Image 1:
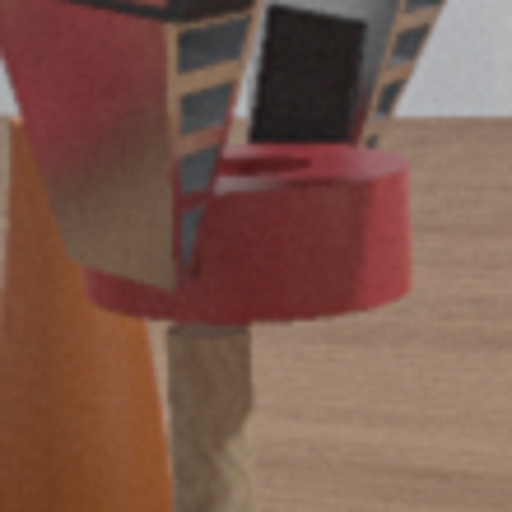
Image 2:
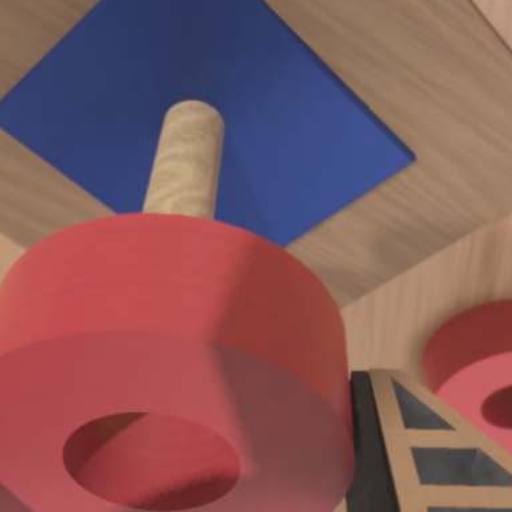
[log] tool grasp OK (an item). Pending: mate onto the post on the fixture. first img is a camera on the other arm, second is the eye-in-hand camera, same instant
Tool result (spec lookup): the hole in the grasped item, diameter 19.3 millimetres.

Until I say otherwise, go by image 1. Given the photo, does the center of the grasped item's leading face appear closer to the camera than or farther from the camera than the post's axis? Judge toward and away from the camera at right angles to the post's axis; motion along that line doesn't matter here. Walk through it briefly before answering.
Image 1: leading end at (245,287), post at (207,329)
Image 2: leading end at (171,344), post at (155,339)
Let g be the gap along the axis, d the offset away from image 1's camera, and s the offset to the right in image 1
s ≈ 5.4 mm
In image 1 it looks 5.4 mm out along the axis: 0.97 g + 0.23 d = 5.4
In image 2 it looks 2.0 mm across the axis (right is positive): -0.81 d - 0.59 s = 2.0
Solving: g = 7.1 mm, d = -6.4 mm
Answer: Closer
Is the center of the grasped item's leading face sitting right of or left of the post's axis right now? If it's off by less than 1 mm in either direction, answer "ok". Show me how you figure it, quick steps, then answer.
Leading end at (245,287), post at (207,329)
Gap along the axis ≈ 7.1 mm
Pushed straight on, it lands at (247,339)
Its miss has a component of 39.8 px right
Scale that way ≈ 7.37 px/mm
Offset = 39.8 / 7.37 = 5.4 mm
Answer: Right
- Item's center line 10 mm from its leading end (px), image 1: (243,214)
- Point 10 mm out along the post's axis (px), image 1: (204,258)
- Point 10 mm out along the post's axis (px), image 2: (145,400)
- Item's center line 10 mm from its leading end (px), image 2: (160,412)
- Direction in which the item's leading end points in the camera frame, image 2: [0.02, -0.62, 0.78]
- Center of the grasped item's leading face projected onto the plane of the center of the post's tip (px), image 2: (177,302)
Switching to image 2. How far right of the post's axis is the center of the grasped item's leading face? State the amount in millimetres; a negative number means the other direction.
2.1
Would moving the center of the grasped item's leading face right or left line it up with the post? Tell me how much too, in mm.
2.1 mm left
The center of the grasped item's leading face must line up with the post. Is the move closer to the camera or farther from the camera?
Farther
